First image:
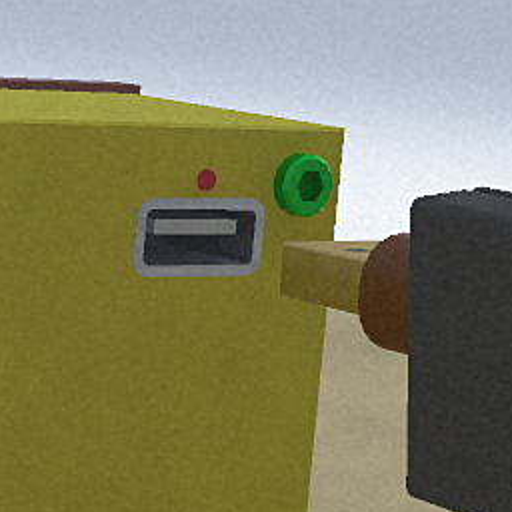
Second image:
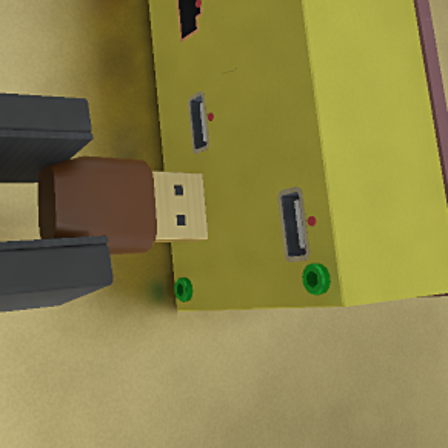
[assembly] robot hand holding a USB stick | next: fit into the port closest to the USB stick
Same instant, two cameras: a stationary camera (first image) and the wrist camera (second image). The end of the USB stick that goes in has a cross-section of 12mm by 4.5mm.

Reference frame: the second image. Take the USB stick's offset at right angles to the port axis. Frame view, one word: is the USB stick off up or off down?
up

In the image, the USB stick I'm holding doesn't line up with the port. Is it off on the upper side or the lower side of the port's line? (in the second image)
upper

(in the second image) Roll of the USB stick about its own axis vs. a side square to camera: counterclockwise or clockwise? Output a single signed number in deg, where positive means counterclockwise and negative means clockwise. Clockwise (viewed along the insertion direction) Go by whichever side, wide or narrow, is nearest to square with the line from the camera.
10

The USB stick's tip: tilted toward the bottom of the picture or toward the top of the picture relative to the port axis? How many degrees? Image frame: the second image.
2° down

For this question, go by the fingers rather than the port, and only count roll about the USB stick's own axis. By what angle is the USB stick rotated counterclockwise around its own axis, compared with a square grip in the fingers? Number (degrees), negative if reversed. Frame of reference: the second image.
-6

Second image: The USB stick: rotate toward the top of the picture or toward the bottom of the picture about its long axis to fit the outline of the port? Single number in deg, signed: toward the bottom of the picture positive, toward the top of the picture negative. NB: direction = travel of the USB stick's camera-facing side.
1

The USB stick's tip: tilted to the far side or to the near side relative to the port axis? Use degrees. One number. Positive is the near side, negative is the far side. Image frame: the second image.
-1

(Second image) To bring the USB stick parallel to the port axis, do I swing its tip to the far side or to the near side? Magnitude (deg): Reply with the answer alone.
1° to the near side

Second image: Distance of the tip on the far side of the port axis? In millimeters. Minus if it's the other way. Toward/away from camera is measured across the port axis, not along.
-0.6
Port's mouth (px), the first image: x=199, y=237
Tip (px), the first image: x=336, y=266
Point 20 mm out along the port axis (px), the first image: x=341, y=271
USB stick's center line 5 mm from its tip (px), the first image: x=376, y=275
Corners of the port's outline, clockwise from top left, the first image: x=147, y=209, x=256, y=209, x=251, y=264, x=142, y=265
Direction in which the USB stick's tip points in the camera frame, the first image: [-0.47, -0.13, 0.87]
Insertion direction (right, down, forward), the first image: [-0.50, -0.15, 0.85]
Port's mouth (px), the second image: x=293, y=224
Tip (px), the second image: x=199, y=207
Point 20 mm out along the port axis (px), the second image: x=213, y=227
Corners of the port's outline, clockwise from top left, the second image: x=280, y=195, x=298, y=191, x=306, y=255, x=288, y=257
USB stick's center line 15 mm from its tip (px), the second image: x=127, y=206
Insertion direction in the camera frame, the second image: [0.85, 0.01, 0.53]
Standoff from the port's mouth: 23.5 mm
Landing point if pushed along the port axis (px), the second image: x=294, y=205
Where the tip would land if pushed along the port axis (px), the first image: x=169, y=226
